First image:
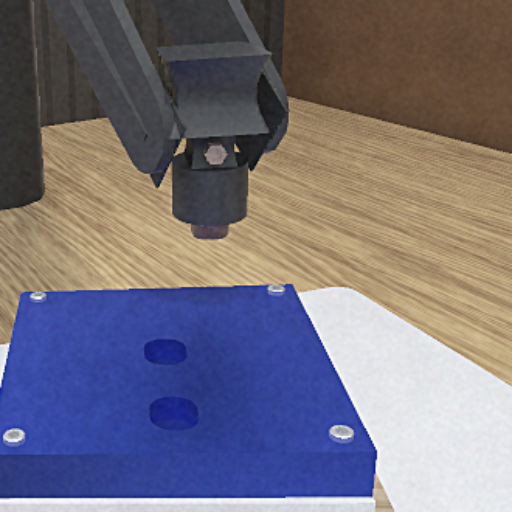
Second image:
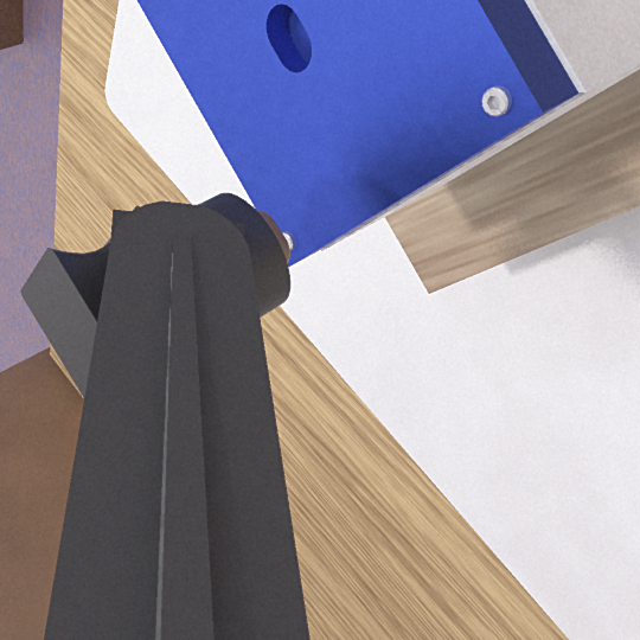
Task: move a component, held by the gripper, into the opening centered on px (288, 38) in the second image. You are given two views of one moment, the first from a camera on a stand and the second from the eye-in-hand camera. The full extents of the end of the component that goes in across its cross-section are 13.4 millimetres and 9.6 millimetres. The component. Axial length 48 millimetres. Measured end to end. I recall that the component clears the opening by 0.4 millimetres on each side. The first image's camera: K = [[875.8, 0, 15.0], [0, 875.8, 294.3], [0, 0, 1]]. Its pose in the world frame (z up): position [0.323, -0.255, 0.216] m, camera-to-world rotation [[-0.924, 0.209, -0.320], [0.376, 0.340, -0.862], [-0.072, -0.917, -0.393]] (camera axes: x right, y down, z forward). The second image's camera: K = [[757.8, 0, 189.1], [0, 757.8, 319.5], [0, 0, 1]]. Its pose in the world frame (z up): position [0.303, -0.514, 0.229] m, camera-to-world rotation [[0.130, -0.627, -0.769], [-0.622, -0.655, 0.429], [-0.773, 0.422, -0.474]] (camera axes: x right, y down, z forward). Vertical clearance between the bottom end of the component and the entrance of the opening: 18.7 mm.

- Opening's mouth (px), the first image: (165, 351)
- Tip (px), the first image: (209, 232)
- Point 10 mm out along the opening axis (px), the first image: (165, 314)
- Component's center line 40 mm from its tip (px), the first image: (209, 82)
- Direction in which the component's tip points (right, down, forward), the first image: [0.08, 0.93, 0.36]
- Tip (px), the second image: (269, 238)
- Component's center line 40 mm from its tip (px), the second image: (115, 324)
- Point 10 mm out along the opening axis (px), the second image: (252, 51)
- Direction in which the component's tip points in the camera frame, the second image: [0.75, -0.45, 0.48]
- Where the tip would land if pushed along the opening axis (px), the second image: (330, 206)
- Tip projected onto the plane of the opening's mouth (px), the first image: (208, 295)
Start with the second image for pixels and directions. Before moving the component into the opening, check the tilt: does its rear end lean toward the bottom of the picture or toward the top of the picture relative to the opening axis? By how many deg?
Down, 2 degrees
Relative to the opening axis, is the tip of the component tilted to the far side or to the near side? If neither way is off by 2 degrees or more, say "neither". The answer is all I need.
neither
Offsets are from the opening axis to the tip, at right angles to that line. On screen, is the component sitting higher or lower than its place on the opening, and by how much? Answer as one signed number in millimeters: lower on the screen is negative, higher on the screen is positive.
-36 mm
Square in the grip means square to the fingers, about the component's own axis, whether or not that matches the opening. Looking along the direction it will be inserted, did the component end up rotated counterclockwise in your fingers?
No
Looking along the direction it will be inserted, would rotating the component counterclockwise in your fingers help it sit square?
Yes
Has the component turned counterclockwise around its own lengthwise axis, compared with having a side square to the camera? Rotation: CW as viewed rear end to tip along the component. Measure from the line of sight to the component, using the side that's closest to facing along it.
Yes
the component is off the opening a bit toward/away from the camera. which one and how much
away, 6 mm
